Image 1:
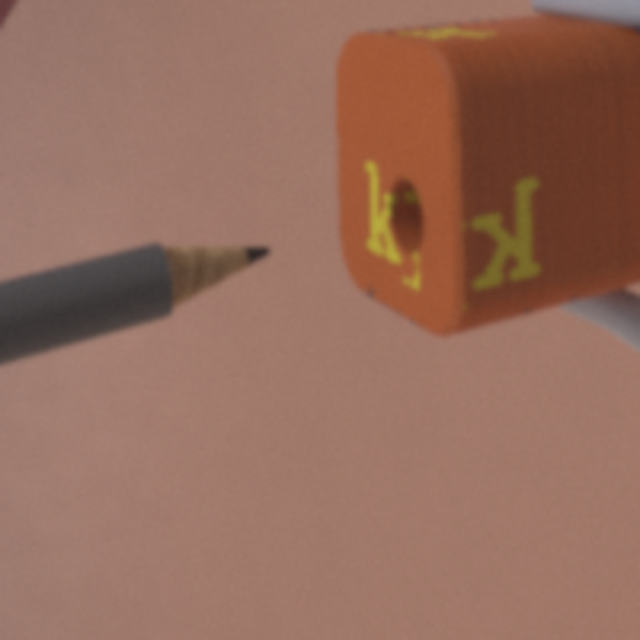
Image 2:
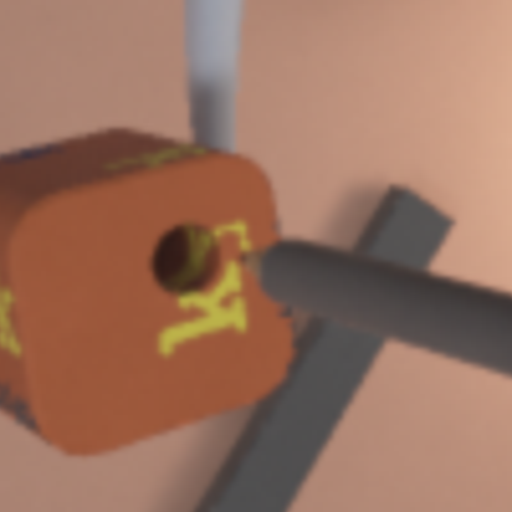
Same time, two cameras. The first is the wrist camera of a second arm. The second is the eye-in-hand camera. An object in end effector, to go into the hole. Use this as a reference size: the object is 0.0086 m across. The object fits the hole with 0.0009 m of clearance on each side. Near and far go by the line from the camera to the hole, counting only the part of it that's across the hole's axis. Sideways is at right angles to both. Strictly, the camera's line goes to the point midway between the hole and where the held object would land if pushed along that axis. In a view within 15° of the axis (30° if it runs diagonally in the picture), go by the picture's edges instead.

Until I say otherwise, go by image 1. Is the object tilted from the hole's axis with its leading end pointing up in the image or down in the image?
up
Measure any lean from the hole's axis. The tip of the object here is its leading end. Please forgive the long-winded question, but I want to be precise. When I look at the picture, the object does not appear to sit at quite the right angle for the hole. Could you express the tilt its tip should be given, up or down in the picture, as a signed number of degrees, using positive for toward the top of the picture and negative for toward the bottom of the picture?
-3°
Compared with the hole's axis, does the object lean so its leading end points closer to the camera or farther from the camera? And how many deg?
2° closer
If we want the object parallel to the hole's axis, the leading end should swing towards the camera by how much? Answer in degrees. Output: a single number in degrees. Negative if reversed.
-2
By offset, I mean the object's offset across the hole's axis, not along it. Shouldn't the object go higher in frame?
Yes
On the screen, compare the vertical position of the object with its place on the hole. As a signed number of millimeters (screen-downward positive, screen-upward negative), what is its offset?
+1 mm
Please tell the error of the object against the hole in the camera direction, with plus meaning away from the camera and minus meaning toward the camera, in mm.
-3 mm
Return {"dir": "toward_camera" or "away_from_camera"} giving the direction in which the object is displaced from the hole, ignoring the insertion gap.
{"dir": "toward_camera"}
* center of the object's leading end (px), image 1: (269,250)
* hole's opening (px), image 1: (406,215)
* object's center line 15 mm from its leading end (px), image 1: (144,284)
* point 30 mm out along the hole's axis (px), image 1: (183,260)
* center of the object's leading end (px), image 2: (241,257)
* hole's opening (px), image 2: (186,259)
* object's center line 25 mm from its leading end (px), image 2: (336,284)
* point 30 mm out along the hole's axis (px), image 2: (274,291)
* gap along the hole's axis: 20 mm
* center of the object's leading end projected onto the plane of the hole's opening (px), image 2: (183,237)
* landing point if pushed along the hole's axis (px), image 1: (417,220)
